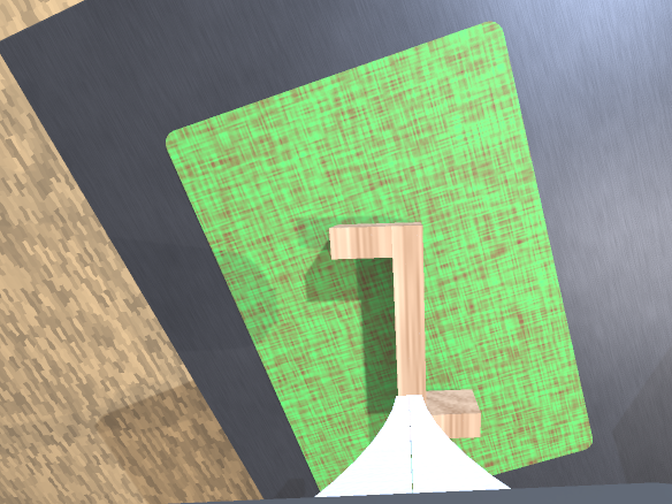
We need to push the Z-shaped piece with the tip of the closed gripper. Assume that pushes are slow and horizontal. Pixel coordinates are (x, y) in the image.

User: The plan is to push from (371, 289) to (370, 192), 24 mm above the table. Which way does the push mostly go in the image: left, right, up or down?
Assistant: up

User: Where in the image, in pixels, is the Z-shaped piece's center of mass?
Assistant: (409, 331)

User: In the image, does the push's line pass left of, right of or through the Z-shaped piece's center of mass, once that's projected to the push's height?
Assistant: Left of it

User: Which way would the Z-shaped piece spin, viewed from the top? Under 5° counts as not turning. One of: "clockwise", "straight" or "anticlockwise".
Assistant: clockwise
